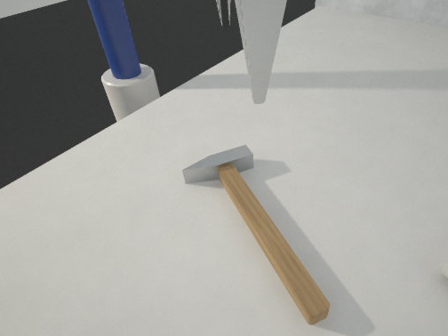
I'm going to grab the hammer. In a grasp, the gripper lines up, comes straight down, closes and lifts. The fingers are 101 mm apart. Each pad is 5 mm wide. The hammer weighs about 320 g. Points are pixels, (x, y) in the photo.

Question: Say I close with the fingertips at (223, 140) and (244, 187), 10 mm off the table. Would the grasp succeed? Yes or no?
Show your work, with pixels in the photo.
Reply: Way in: a finger hits the hammer at (245, 183).
Answer: No
